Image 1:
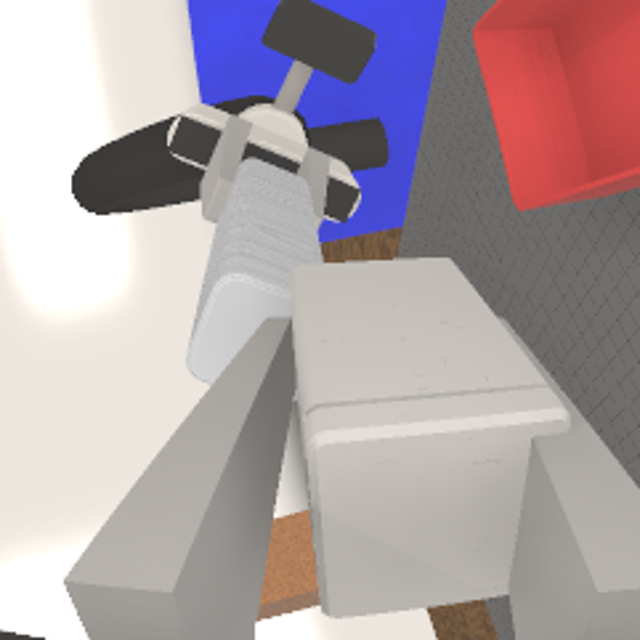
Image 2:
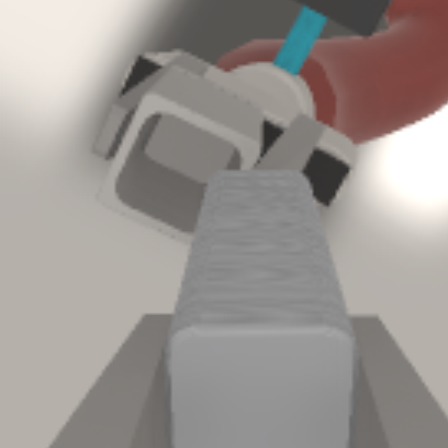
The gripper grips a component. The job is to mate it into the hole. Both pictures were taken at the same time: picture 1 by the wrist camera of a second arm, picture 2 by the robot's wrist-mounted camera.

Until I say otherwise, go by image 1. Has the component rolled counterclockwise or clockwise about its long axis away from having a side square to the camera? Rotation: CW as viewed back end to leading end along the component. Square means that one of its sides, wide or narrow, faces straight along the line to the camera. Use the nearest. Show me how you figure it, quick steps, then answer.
Across its leading end, its midline runs from (203, 326) to (312, 364)
Square to the camera, that would run from (200, 344) to (317, 347)
So it's rolled about 21° counterclockwise
Answer: counterclockwise
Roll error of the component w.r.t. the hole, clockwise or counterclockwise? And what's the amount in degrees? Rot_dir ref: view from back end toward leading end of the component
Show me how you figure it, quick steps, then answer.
Across its leading end, its midline runs from (203, 326) to (312, 364)
Matched to the hole, that would run from (200, 349) to (317, 341)
So it's rolled about 27° counterclockwise
Answer: 27 deg counterclockwise
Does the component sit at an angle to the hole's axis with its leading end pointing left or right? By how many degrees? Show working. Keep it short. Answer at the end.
Leading end at (258, 345)
50 mm back along its center line: (261, 269)
If it were straight, that would be at (260, 276)
The difference has a component of 2.1 px right
At about 3.14 px/mm, that's 2.1 / 3.14 = 0.7 mm
Its back end leans asin(0.7 / 50) = 1° that way, so its leading end points left
Answer: 1 deg left
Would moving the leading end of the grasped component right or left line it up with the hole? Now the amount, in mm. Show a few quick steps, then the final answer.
Leading end at (258, 345), hole at (373, 336)
Gap along the axis ≈ 1.6 mm
Pushed straight in, it lands at (258, 348)
Its miss has a component of 115.6 px left
Scale that way ≈ 4.06 px/mm
Offset = 115.6 / 4.06 = 28.5 mm
Answer: 28.5 mm right
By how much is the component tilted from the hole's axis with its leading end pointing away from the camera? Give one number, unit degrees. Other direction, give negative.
3
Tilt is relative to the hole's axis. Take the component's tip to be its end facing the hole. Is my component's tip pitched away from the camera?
Yes.
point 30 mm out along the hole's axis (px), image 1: (358, 291)
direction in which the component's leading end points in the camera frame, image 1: [0.16, 0.48, -0.86]
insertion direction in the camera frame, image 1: [0.16, 0.44, -0.88]
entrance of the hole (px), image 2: (177, 174)
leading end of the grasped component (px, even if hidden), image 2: (258, 218)
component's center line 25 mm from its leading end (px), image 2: (258, 241)
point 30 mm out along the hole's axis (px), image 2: (165, 201)
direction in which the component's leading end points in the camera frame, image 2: [-0.01, -0.40, 0.92]
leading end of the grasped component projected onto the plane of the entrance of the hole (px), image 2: (258, 216)
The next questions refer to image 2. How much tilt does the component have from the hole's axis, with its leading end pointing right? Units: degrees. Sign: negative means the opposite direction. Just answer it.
0
